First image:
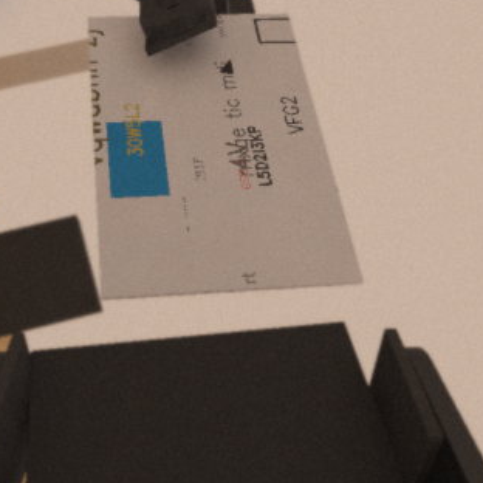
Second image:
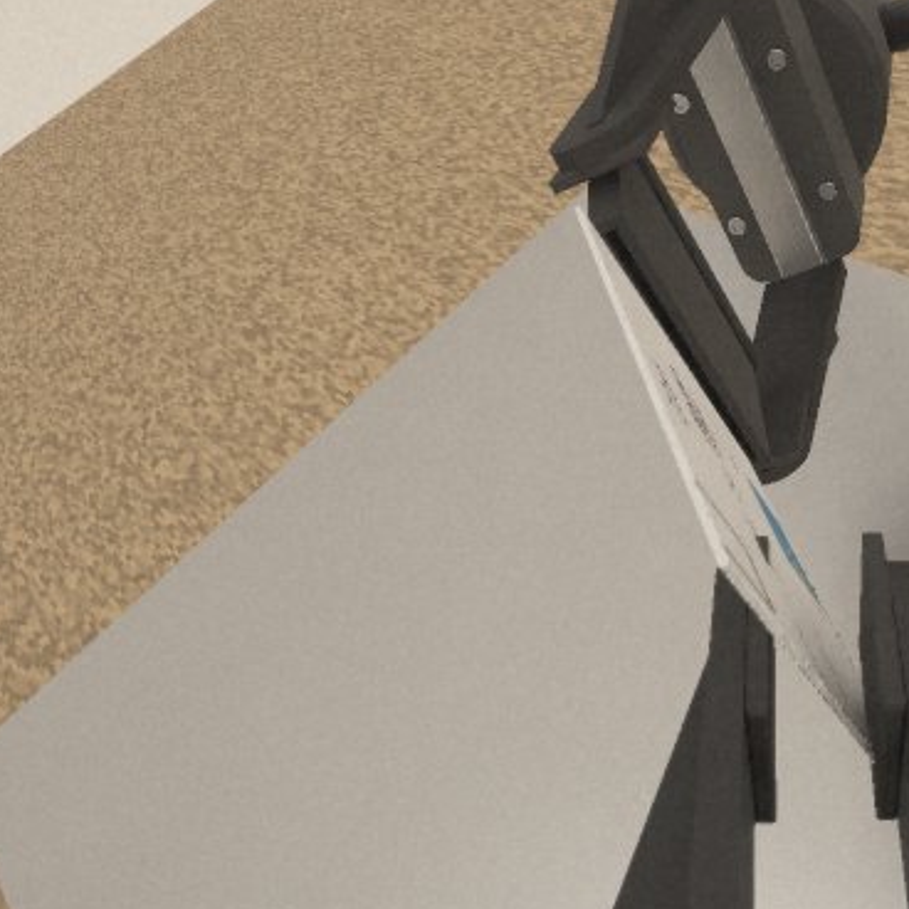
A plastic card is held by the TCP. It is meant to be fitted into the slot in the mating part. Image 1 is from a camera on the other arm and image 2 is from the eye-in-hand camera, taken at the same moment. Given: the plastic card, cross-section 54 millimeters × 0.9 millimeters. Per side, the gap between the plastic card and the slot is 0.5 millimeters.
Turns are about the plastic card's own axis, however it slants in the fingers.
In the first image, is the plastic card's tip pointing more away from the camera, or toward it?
toward

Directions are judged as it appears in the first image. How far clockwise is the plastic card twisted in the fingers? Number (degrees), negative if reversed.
25
